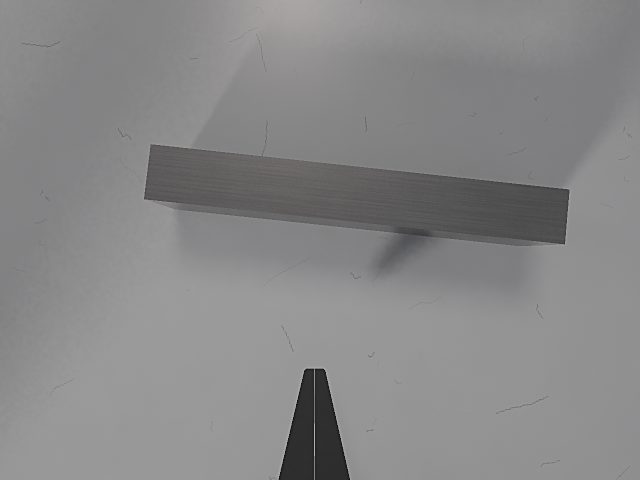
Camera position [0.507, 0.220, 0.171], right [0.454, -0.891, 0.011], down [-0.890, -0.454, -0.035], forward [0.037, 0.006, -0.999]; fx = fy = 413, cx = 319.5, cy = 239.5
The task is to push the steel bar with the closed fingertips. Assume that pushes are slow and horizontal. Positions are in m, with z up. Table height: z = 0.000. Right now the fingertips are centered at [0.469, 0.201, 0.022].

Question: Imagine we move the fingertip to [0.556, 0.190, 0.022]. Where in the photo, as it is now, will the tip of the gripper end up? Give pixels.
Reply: [447, 170]

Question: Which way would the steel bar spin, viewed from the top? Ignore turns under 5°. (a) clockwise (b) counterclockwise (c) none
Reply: b
